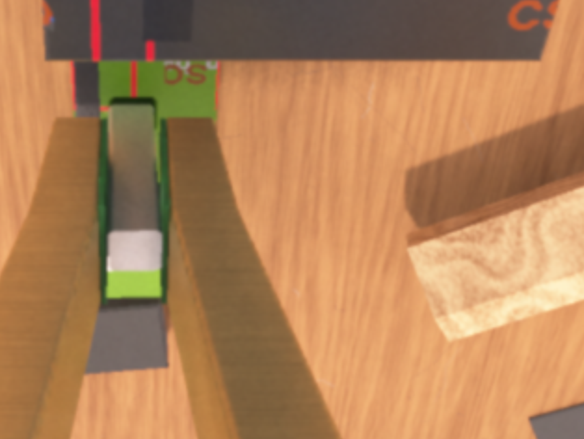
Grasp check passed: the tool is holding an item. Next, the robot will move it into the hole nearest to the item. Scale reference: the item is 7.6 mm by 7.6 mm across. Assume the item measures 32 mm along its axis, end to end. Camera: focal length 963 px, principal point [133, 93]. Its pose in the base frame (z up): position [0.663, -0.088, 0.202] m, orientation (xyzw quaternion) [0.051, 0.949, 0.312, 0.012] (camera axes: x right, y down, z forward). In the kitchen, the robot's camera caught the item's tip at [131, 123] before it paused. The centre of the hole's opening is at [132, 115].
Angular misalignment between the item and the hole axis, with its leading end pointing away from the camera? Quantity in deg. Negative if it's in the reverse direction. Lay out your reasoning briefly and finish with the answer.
If it were straight, the item would be seen about 38° from end-on
It's seen about 35° from end-on
Its back end leans 38 - 35 = 3° toward the camera, so its leading end points away from the camera
Final answer: 3
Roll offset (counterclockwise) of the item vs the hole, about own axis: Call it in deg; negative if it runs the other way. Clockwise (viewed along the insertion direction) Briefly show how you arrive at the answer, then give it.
Across its leading end, its midline runs from [109, 123] to [153, 123]
Matched to the hole, that would run from [109, 123] to [153, 123]
So it's rolled about 0°
Final answer: 0
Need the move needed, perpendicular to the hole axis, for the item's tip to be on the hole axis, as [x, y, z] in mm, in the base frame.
[-0.1, 2.6, 0.0]
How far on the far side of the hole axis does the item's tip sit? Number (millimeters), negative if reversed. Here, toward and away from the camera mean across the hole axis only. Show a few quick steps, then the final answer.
Leading end at [131, 123], hole at [132, 115]
Gap along the axis ≈ 5.4 mm
Pushed straight in, it lands at [130, 104]
Its miss has a component of 11.4 px toward the camera
Scale that way ≈ 4.47 px/mm
Offset = 11.4 / 4.47 = 2.6 mm
Final answer: -2.6
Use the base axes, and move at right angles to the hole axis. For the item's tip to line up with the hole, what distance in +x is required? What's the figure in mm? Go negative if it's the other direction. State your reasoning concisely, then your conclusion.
Move right ≈ 0.3 mm, along [-1.00, 0.10, 0.00]
Move away from the camera ≈ 2.5 mm, along [0.10, 1.00, 0.00]
x: 0.3 × -1.0 + 2.5 × 0.1 = 0.0 mm
Final answer: 0.0
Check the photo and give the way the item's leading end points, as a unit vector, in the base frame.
[0.02, 0.05, -1.00]
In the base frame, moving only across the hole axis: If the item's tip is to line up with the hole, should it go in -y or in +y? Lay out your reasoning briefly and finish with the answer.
Move right ≈ 0.3 mm, along [-1.00, 0.10, 0.00]
Move away from the camera ≈ 2.5 mm, along [0.10, 1.00, 0.00]
y: 0.3 × 0.1 + 2.5 × 1.0 = 2.5 mm
Final answer: +y
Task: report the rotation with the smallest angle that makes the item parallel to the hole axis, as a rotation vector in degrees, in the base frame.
[-3, 1, 0]
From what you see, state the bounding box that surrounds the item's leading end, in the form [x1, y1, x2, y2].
[108, 104, 153, 141]
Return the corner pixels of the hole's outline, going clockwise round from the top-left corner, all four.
[108, 96], [157, 96], [156, 134], [109, 134]
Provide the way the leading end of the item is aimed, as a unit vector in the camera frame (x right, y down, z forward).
[-0.02, -0.55, 0.84]
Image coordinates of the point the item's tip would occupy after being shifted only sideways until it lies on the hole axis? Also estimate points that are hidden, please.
[133, 134]
